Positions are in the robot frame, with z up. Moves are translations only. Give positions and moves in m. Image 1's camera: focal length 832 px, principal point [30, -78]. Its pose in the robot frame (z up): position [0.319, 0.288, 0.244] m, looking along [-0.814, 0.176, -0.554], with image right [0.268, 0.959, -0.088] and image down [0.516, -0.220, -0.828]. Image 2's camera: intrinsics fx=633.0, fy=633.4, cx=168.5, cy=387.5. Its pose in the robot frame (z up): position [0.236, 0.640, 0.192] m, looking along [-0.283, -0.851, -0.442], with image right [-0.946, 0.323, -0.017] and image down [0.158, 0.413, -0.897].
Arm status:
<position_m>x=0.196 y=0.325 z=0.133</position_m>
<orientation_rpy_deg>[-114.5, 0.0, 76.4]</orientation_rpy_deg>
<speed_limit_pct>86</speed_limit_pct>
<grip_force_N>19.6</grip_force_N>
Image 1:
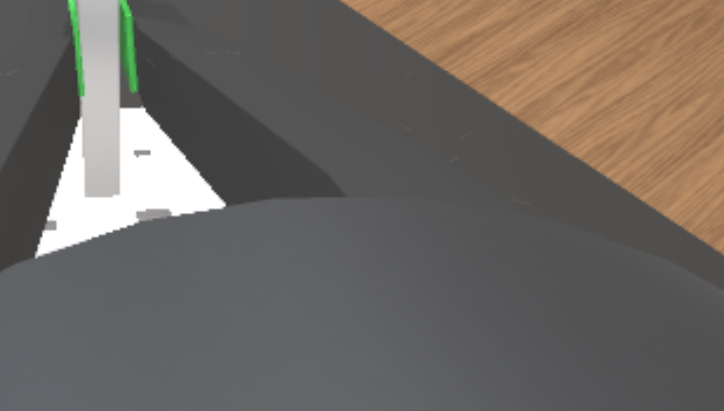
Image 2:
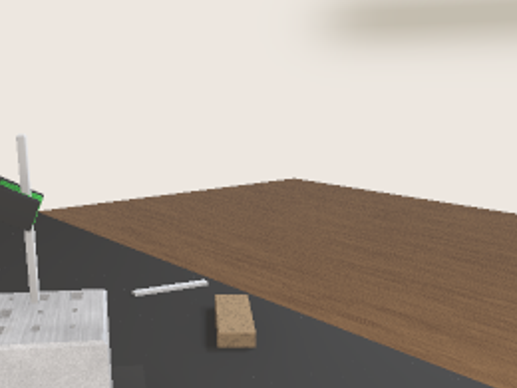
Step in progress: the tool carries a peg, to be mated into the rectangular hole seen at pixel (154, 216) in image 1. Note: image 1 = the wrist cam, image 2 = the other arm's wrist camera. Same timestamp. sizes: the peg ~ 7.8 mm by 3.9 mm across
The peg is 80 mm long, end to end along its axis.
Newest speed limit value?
86%
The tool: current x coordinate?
0.196
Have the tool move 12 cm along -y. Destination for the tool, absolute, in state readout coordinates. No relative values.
x=0.196 y=0.205 z=0.133
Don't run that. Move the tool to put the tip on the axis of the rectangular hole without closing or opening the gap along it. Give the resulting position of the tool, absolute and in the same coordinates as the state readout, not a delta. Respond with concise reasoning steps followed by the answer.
Now at x=0.196 y=0.325 z=0.133
Move by x=0.003 y=0.011 z=0.000
x: 0.196 + 0.003 = 0.199
y: 0.325 + 0.011 = 0.336
z: 0.133 + 0.000 = 0.133
Answer: x=0.199 y=0.336 z=0.133
